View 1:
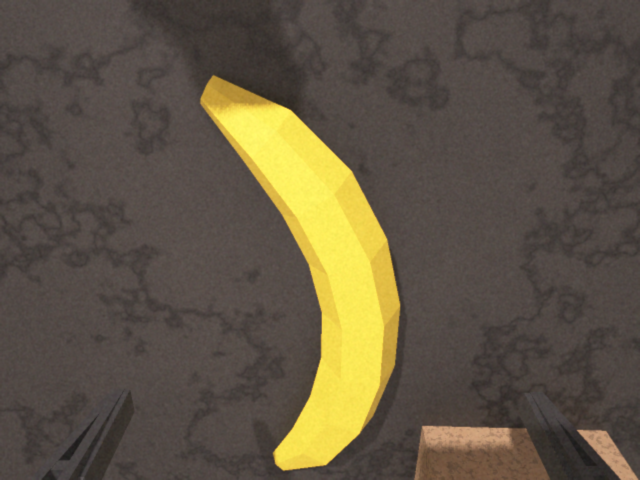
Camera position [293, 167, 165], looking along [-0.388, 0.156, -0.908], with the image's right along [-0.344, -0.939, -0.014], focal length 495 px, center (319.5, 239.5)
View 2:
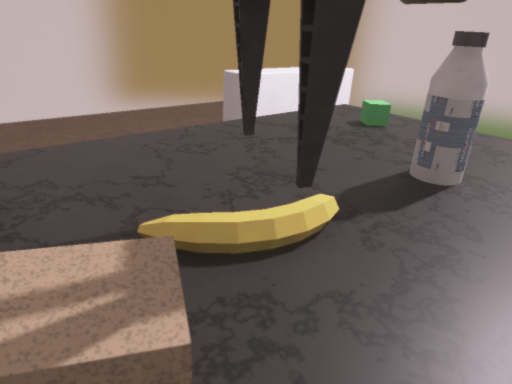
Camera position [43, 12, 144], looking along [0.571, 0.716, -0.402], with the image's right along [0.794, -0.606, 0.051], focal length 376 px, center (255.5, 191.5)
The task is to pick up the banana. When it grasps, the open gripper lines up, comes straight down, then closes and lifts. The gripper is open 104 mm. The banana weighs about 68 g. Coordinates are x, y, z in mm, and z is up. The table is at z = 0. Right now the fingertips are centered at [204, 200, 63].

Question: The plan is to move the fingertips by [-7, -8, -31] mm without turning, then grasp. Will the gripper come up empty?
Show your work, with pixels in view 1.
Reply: Open fingertips: [197, 342] and [515, 344]
Their height above the table: 32 mm
Way in: clear.
Between the pads: nothing. They close 7 mm short of it.
Answer: Yes

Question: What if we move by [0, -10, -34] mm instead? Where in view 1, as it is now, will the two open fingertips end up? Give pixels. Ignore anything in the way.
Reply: [196, 318] and [513, 320]

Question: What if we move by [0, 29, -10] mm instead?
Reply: [58, 400] and [409, 404]

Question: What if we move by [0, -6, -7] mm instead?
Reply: [159, 376] and [531, 379]

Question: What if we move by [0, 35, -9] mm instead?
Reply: [39, 409] and [390, 412]
